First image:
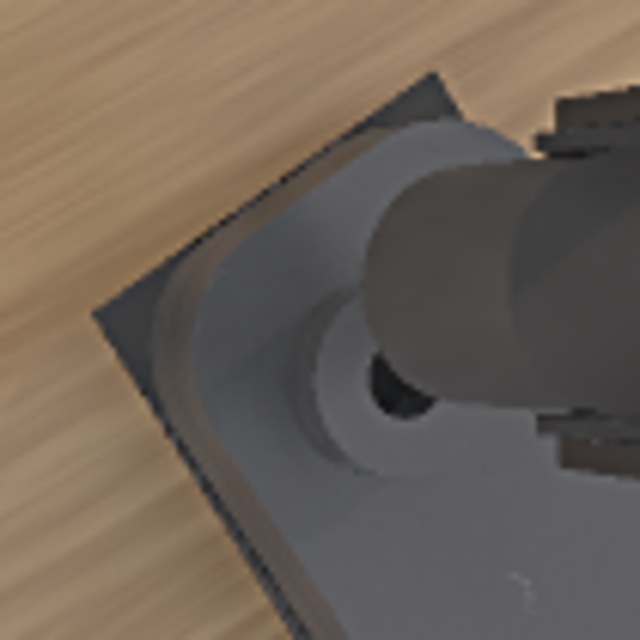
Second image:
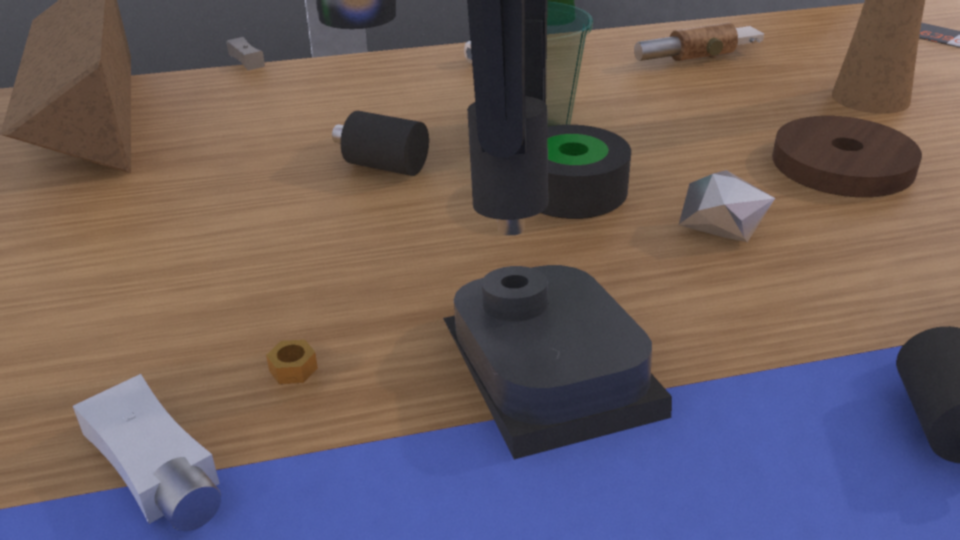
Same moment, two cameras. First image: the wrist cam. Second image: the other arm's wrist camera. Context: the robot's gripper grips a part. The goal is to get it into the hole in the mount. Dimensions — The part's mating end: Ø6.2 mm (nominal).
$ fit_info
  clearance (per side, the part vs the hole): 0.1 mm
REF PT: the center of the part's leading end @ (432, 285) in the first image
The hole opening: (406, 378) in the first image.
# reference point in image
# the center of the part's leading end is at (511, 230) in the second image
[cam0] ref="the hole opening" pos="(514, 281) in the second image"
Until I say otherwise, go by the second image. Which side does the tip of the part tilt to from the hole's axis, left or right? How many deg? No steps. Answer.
0 deg

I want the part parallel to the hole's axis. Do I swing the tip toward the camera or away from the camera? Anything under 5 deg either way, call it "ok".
ok

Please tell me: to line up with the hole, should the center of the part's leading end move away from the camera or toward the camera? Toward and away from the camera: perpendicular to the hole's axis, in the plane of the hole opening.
toward

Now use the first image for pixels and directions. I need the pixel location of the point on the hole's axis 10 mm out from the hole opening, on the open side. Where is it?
(462, 381)

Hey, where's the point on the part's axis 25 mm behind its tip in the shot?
(594, 283)

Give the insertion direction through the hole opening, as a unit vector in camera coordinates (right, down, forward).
[-0.50, 0.03, 0.86]

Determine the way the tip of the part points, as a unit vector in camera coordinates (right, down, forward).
[-0.50, 0.03, 0.86]

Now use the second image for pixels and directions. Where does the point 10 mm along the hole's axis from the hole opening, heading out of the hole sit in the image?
(513, 242)

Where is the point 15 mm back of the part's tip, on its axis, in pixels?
(509, 169)

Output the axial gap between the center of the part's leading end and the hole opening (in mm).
9.5 mm

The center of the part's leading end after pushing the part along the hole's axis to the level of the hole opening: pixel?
(512, 266)

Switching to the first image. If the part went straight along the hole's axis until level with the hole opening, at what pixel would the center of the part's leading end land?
(379, 285)
